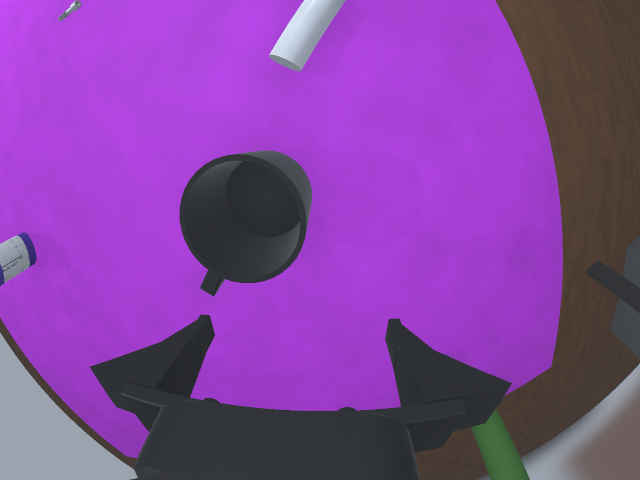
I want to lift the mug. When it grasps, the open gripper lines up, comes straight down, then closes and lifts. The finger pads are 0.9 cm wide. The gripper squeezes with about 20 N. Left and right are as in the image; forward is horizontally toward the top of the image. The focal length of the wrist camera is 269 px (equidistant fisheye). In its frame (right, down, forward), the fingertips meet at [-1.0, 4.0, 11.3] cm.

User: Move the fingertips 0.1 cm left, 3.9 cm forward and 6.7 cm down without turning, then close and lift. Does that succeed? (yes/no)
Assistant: yes

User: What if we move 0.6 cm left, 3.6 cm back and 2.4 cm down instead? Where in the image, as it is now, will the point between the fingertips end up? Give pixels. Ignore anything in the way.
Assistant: [292, 350]

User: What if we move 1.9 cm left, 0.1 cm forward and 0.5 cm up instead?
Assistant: [253, 333]
